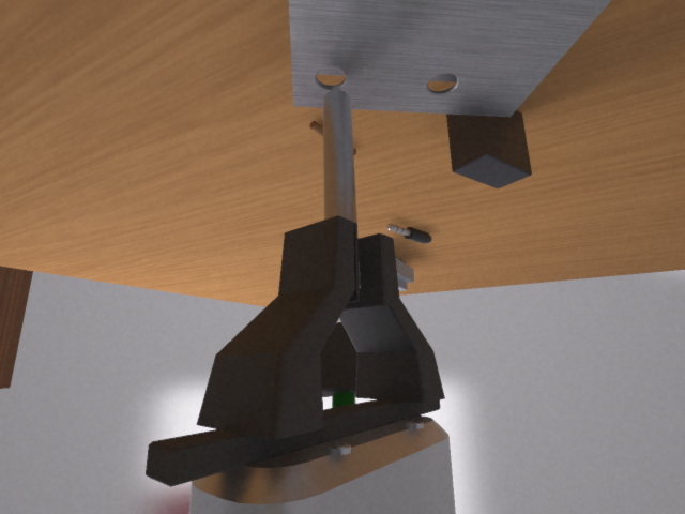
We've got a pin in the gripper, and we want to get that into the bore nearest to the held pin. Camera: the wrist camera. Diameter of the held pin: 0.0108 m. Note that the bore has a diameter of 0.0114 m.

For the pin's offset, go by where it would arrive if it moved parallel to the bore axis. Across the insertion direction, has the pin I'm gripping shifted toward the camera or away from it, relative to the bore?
It has shifted away from the camera.

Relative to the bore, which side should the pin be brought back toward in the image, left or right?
Left

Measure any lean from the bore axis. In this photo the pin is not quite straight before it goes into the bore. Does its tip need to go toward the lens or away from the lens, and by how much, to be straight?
Toward the lens, 8°
